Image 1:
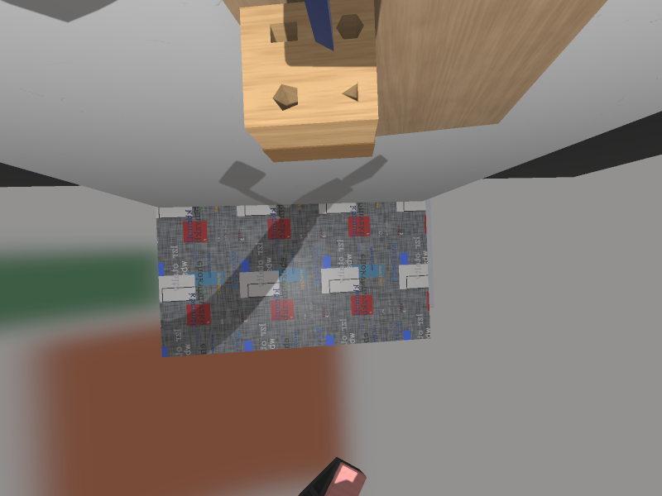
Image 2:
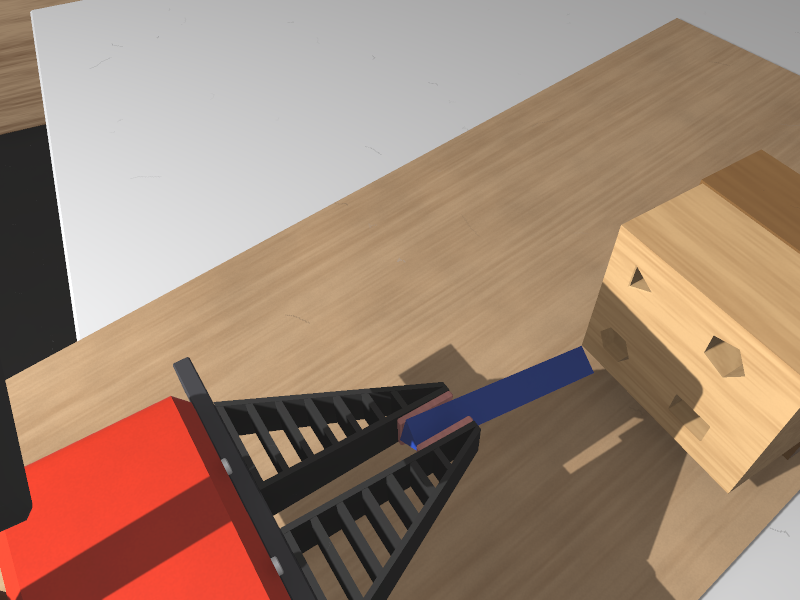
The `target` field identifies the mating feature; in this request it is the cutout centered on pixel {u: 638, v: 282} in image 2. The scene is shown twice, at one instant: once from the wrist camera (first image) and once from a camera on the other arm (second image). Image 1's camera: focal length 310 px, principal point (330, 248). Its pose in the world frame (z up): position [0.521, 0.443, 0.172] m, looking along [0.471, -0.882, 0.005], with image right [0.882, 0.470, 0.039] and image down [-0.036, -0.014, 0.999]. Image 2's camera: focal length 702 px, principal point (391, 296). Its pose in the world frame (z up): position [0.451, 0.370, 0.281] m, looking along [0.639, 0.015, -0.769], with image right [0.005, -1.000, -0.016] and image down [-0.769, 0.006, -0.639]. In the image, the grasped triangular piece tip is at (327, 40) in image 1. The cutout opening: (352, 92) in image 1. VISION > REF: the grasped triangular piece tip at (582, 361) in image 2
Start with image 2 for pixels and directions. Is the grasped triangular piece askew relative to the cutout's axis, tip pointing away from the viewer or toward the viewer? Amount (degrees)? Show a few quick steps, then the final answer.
If it were straight, the grasped triangular piece would be seen about 60° from end-on
It's seen about 48° from end-on
Its back end leans 60 - 48 = 12° toward the viewer, so its tip points away from the viewer
So: away, 12°
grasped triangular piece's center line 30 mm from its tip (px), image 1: (322, 10)
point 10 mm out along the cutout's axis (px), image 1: (352, 84)
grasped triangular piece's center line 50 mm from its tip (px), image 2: (478, 406)
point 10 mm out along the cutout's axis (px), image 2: (619, 292)
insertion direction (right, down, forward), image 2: [0.85, -0.41, 0.33]
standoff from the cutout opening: 37.3 mm
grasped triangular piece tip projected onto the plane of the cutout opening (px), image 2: (656, 318)
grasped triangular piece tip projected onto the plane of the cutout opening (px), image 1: (332, 79)
